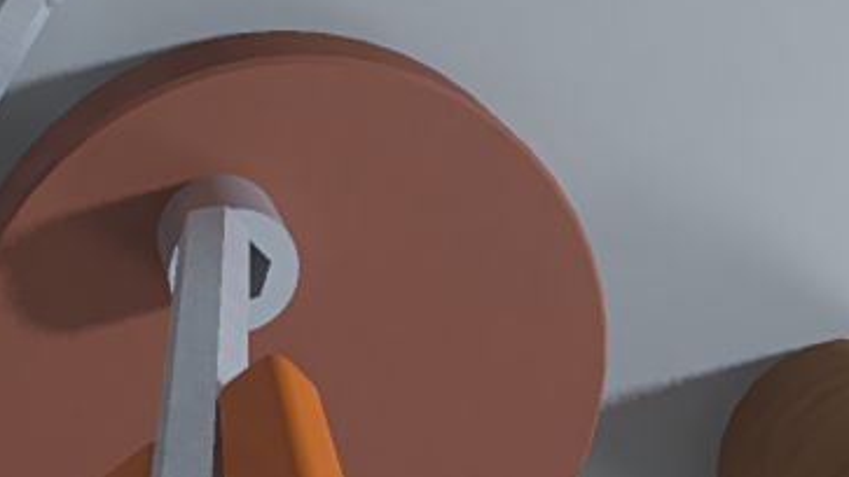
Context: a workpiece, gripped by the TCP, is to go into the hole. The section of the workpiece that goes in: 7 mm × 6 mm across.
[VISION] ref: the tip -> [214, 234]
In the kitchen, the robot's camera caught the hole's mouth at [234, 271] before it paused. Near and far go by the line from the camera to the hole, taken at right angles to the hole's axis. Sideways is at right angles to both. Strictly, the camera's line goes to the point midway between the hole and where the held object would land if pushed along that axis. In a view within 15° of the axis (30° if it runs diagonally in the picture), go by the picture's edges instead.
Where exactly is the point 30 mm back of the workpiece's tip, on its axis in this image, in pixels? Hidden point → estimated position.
[202, 418]
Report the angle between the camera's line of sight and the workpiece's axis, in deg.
27°
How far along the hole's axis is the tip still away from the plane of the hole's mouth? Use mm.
2.7 mm
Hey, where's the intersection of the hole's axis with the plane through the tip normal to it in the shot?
[239, 283]
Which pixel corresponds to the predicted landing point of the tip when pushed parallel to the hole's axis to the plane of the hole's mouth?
[209, 223]
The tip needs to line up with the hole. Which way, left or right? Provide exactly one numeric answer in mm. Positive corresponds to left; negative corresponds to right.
-0.4
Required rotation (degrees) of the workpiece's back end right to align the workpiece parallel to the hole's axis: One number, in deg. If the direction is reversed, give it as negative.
12
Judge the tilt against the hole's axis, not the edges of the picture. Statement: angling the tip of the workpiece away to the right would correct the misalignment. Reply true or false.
false
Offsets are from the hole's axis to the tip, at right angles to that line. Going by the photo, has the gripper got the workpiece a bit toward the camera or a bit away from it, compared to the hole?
A bit toward the camera, 5.8 mm.
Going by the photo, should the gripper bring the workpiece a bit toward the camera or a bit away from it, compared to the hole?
A bit away from the camera, 5.8 mm.
